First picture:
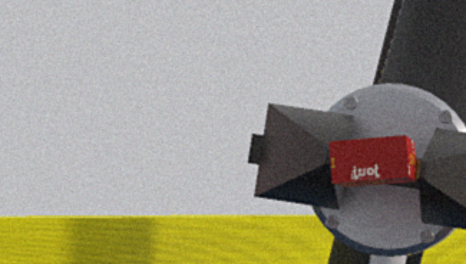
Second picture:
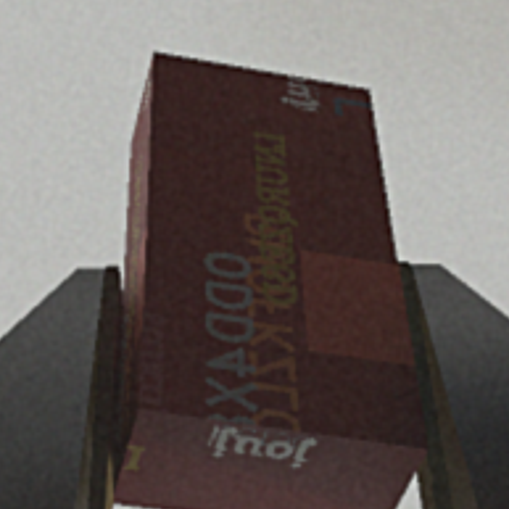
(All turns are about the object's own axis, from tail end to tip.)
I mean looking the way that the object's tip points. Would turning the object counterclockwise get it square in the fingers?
Yes

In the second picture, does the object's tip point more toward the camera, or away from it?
Away
